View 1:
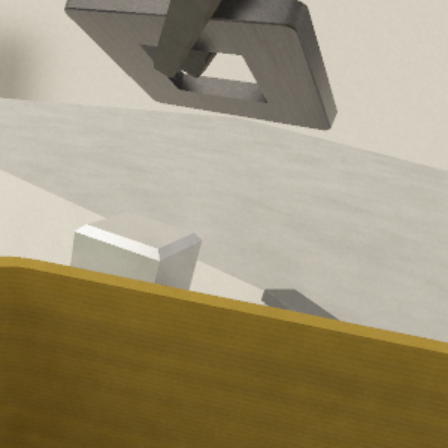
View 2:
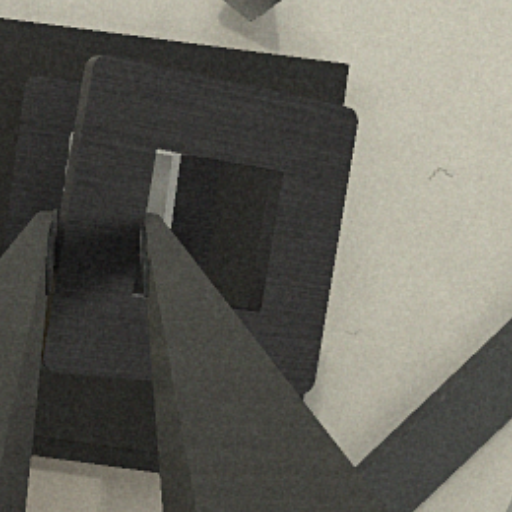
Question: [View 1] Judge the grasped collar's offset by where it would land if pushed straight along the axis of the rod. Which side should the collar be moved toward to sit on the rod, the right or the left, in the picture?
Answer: left
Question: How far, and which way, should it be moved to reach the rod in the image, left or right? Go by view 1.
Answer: 8 mm left
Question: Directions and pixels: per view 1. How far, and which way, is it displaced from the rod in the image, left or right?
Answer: 8 mm right
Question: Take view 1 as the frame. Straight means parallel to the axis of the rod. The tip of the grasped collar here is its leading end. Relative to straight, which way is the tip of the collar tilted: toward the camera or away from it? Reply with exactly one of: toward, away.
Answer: toward
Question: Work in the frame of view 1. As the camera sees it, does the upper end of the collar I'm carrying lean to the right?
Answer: Yes
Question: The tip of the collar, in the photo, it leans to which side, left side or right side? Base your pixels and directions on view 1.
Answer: left
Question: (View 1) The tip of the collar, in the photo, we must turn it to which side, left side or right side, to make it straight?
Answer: right
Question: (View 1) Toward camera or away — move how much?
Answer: 12 mm toward the camera.
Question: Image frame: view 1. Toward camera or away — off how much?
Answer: 12 mm away from the camera.
